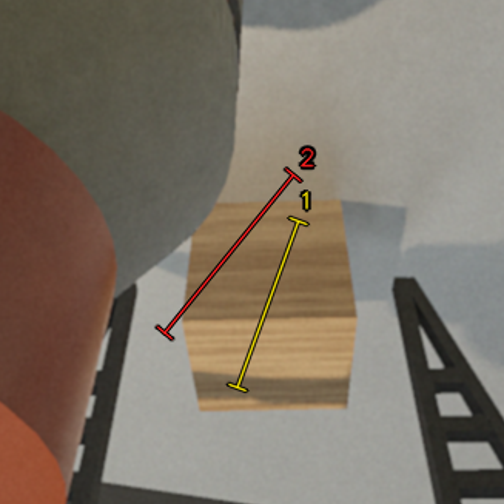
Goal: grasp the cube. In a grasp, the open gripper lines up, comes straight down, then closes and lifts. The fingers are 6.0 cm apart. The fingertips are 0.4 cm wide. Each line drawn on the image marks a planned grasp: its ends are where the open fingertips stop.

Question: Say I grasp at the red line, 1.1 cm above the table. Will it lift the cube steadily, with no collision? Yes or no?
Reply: No
